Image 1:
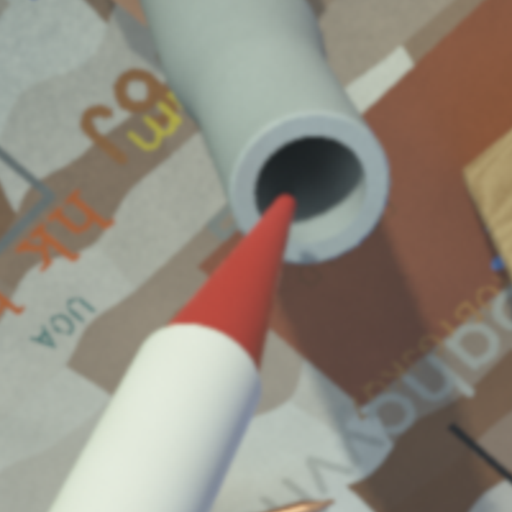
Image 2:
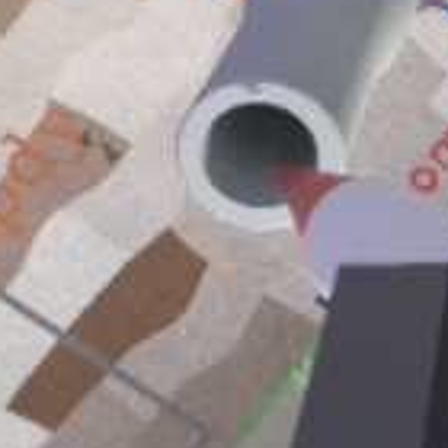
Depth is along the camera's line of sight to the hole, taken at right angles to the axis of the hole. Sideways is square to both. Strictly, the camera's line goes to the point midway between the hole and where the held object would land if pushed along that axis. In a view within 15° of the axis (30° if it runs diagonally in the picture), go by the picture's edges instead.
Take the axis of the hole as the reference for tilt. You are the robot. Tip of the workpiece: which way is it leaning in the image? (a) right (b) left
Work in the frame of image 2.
b
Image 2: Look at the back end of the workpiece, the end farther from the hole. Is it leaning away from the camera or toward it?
Toward it
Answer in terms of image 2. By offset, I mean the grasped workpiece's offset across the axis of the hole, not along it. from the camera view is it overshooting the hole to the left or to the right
to the right
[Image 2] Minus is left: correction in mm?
-3.2 mm
